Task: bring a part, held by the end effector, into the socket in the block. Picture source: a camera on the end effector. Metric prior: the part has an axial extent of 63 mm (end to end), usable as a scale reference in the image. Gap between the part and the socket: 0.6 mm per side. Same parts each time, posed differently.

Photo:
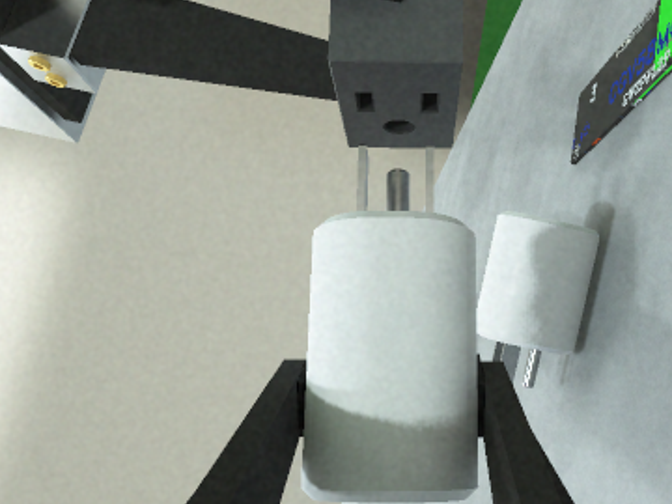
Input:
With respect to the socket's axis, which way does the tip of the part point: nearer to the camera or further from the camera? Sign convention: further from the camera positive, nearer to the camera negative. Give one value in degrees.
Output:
0

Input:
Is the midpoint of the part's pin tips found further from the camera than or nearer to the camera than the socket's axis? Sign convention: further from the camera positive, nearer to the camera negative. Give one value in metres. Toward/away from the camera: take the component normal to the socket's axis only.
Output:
0.0000
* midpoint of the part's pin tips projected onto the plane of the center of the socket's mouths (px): (398, 114)
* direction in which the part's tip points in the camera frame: [0.00, -0.97, 0.24]

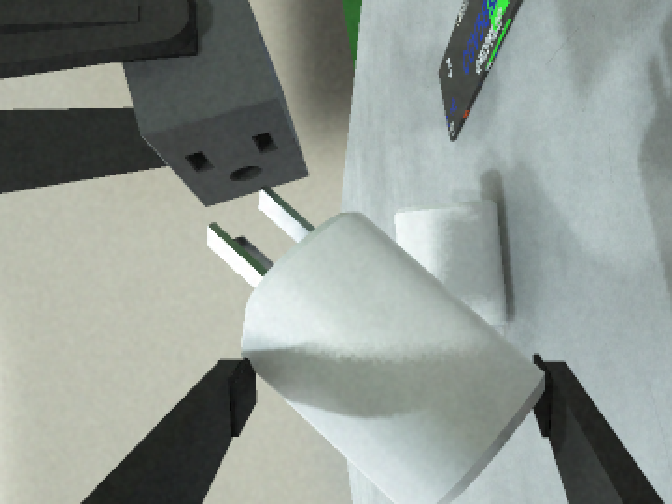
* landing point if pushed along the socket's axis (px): (218, 169)
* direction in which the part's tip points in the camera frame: [-0.75, -0.65, 0.13]

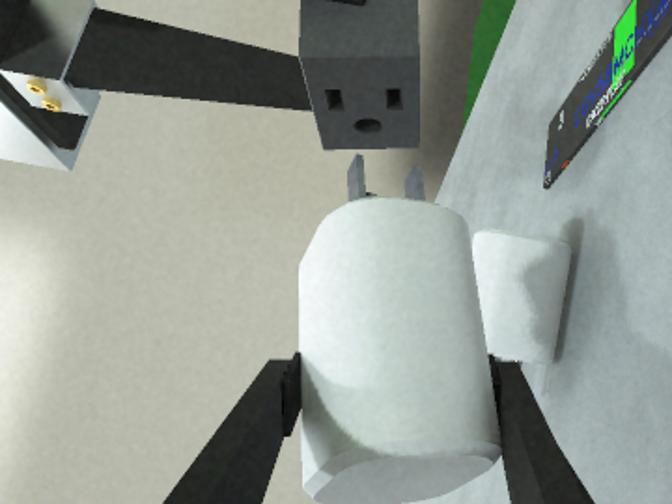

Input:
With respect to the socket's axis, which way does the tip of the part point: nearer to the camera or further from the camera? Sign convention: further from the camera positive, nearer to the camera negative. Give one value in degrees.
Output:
10

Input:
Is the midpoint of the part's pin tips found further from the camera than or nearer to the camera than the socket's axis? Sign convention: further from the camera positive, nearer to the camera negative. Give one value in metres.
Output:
-0.0002
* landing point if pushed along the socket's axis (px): (375, 112)
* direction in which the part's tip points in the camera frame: [-0.11, -0.87, 0.48]

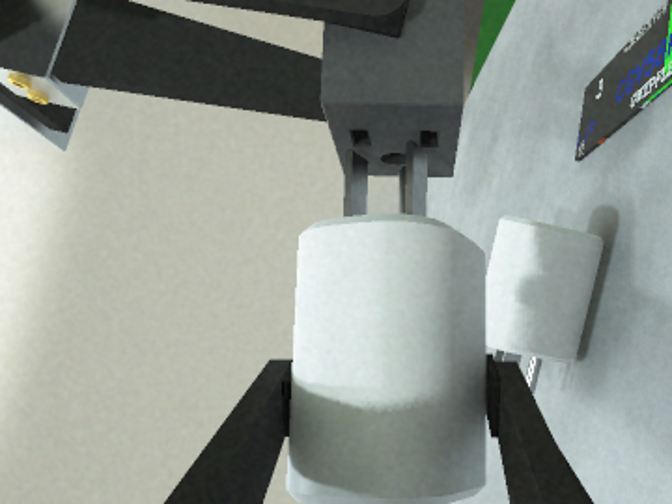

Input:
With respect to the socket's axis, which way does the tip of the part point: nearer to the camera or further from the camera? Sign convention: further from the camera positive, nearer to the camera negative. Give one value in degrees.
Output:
0

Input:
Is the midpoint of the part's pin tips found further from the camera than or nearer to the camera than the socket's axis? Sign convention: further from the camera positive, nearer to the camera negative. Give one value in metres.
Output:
0.0033
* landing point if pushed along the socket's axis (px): (398, 154)
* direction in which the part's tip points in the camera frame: [0.01, -0.98, 0.20]

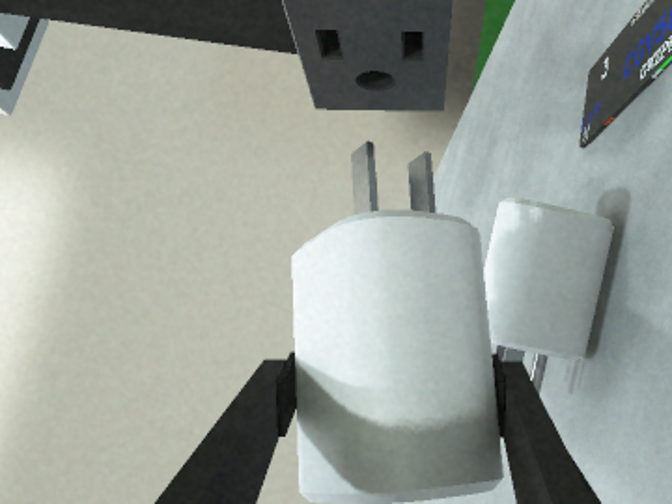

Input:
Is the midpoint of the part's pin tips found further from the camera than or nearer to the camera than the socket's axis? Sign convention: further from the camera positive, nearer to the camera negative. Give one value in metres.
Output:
0.0299
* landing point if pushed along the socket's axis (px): (378, 140)
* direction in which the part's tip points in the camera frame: [-0.08, -0.97, 0.24]

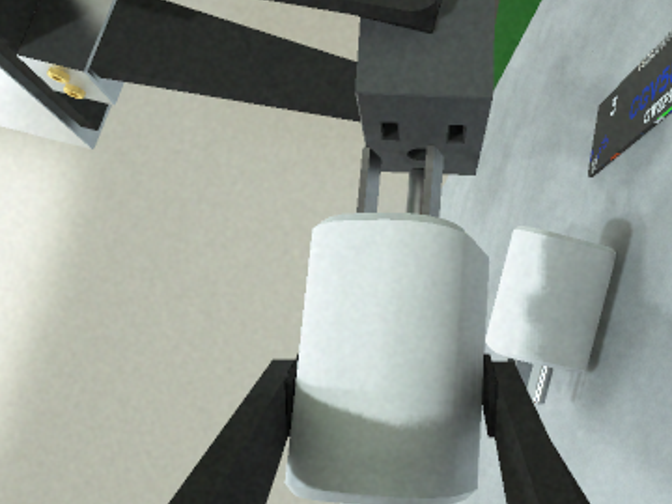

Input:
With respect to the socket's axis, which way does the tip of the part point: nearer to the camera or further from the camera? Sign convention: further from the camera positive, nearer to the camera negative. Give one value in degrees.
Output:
-1

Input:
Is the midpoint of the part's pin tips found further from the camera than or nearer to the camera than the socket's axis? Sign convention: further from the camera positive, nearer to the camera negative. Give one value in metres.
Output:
0.0001
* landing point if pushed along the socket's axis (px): (412, 143)
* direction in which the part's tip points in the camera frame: [0.07, -0.97, 0.22]

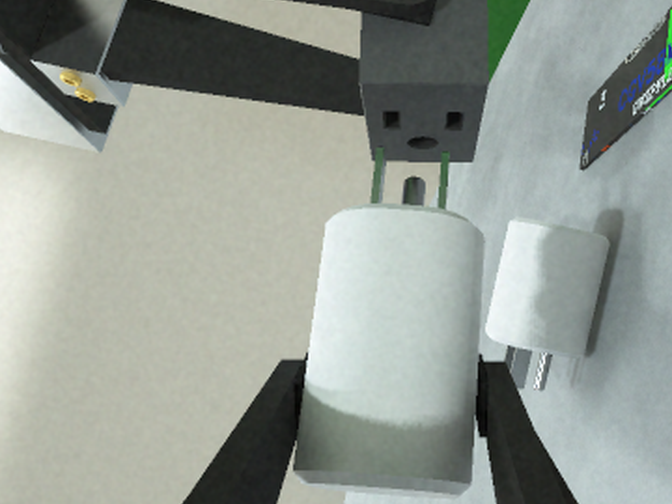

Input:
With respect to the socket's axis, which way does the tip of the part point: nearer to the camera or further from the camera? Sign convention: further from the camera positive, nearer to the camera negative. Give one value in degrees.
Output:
6

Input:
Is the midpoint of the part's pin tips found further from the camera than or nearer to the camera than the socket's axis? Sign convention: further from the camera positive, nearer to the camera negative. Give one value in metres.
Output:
-0.0013
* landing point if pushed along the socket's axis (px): (414, 129)
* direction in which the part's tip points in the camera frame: [0.07, -0.94, 0.34]

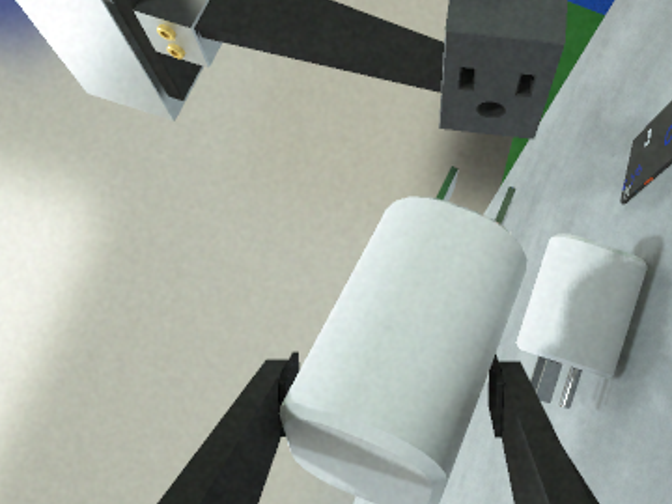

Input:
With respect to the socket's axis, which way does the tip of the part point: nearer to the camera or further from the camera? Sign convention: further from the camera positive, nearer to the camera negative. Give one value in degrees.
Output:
14

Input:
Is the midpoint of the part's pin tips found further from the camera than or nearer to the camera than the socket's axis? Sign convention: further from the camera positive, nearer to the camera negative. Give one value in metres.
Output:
0.0043
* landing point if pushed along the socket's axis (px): (488, 106)
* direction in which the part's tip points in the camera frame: [0.35, -0.77, 0.53]
